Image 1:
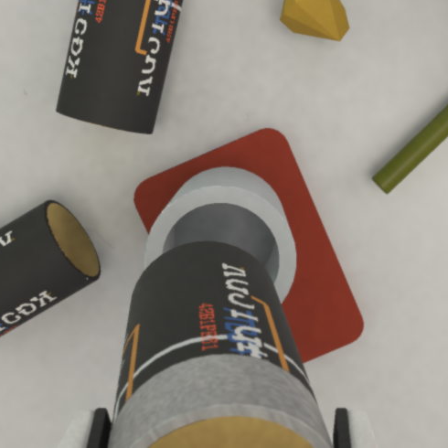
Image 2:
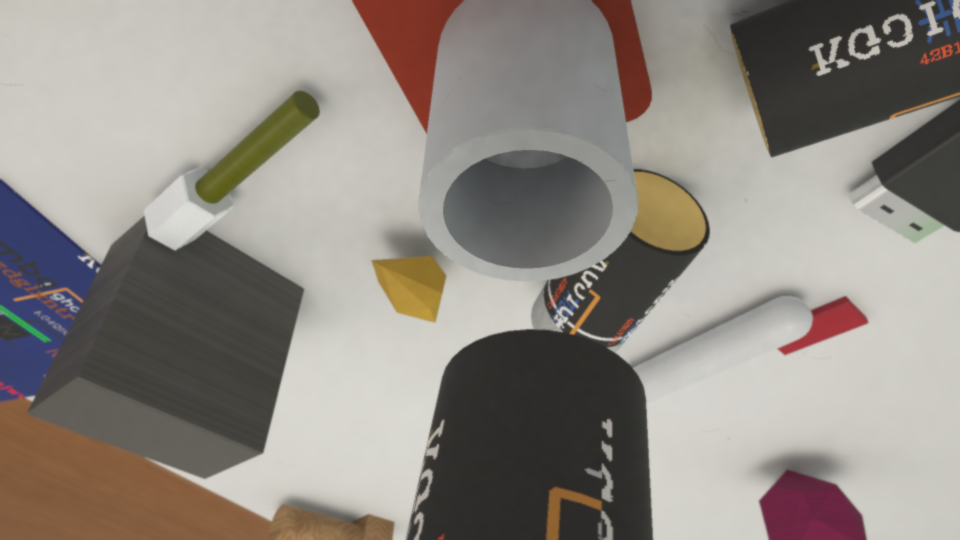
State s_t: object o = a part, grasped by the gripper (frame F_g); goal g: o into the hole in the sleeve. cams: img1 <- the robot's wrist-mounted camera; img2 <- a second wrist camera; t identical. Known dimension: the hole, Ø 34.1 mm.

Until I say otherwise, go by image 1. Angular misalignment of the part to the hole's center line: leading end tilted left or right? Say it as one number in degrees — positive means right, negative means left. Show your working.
Leading end at (204, 309)
30 mm back along its center line: (212, 383)
If it were straight, that would be at (194, 364)
The difference has a component of 17.9 px right
At about 5.63 px/mm, that's 17.9 / 5.63 = 3.2 mm
Its back end leans asin(3.2 / 30) = 6° that way, so its leading end points left
Answer: -6

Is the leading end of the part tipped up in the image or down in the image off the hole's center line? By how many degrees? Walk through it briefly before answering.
Leading end at (204, 309)
30 mm back along its center line: (212, 383)
If it were straight, that would be at (194, 364)
The difference has a component of 21.1 px down in the image
At about 5.32 px/mm, that's 21.1 / 5.32 = 4.0 mm
Its back end leans asin(4.0 / 30) = 8° that way, so its leading end points up in the image
Answer: Up, 8°

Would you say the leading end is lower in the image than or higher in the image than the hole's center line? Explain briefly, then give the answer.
Leading end at (204, 309), hole at (220, 260)
Gap along the axis ≈ 41.5 mm
Pushed straight in, it lands at (214, 263)
Its miss has a component of 2.4 px down in the image
Scale that way ≈ 3.37 px/mm
Offset = 2.4 / 3.37 = 0.7 mm
Answer: Lower

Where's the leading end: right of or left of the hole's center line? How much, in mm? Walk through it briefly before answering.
Leading end at (204, 309), hole at (220, 260)
Gap along the axis ≈ 41.5 mm
Pushed straight in, it lands at (214, 263)
Its miss has a component of 6.6 px left
Scale that way ≈ 3.47 px/mm
Offset = 6.6 / 3.47 = 1.9 mm
Answer: Left, 1.9 mm
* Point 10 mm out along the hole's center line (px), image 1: (219, 269)
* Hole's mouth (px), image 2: (527, 214)
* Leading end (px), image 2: (541, 396)
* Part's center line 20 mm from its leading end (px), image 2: (531, 511)
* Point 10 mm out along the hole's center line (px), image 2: (527, 252)
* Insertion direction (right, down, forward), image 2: [0.03, -0.77, 0.64]
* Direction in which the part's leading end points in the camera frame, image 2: [0.13, -0.67, 0.73]
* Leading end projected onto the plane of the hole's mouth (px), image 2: (537, 212)

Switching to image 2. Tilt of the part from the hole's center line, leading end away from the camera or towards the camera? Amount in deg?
Away, 8°

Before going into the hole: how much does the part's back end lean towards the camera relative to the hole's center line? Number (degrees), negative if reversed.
+8
